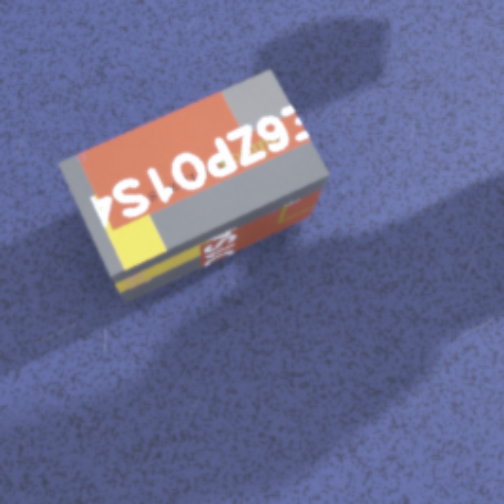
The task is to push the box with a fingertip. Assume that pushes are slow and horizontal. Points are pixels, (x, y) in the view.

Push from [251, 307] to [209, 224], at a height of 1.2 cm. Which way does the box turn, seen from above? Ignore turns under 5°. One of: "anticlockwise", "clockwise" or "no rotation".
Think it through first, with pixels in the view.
In the view, it goes mostly up.
The center of mass is at [194, 192]. Projected to the push's height, it's at [195, 203].
The push's line passes through the center of mass.
Pushing up, through the center of mass, slides it with almost no turn.
Answer: no rotation
